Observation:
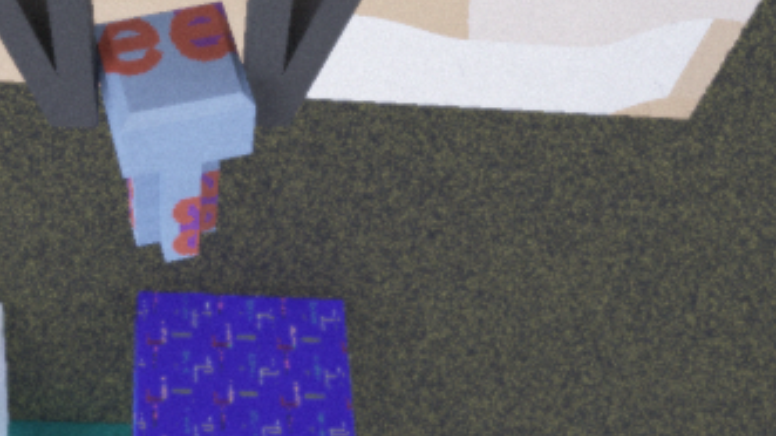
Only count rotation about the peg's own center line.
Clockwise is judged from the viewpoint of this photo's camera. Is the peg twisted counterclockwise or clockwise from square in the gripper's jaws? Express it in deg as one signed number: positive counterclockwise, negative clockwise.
+13
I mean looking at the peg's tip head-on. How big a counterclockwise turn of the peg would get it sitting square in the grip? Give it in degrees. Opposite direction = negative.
+13
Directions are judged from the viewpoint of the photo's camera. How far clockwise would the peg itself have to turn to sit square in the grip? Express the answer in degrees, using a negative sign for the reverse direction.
+13
